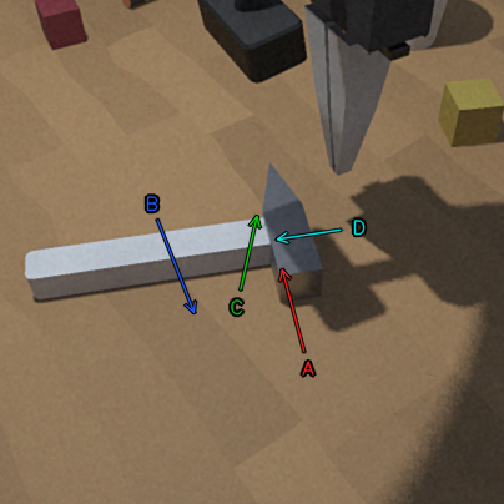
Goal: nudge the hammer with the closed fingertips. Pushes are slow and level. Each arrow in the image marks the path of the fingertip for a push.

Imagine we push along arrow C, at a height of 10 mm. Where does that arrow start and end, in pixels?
From (240, 289) to (256, 216)

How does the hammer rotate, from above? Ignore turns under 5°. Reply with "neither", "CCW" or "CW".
CW
